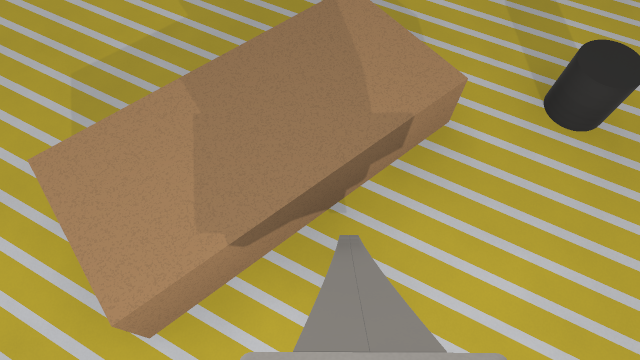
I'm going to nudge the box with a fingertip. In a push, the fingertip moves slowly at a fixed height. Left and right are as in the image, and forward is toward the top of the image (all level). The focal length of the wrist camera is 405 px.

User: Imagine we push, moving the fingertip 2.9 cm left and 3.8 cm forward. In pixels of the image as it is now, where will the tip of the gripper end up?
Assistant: [289, 170]

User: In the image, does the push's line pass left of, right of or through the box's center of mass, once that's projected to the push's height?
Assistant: Through it

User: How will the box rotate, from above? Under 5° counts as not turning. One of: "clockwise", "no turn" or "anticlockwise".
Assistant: no turn

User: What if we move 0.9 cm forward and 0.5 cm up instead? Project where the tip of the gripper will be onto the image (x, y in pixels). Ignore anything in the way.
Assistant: [348, 220]
